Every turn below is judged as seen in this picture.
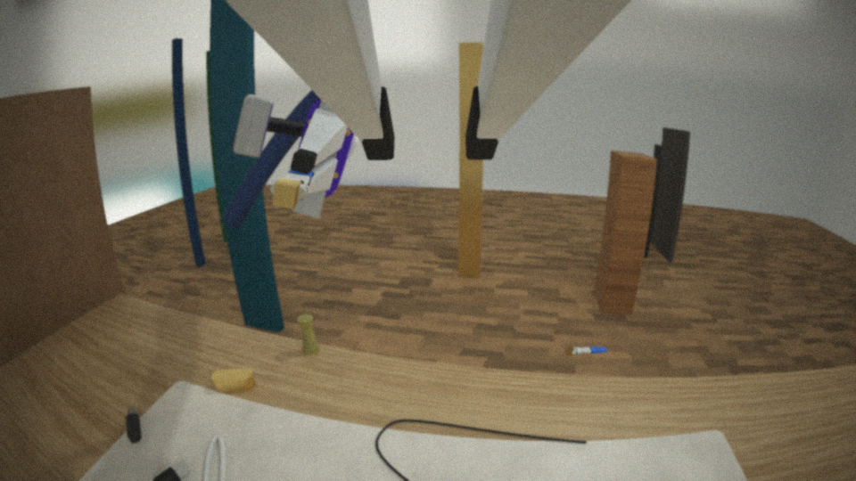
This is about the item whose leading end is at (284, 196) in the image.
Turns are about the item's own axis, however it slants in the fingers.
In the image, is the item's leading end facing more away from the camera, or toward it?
toward
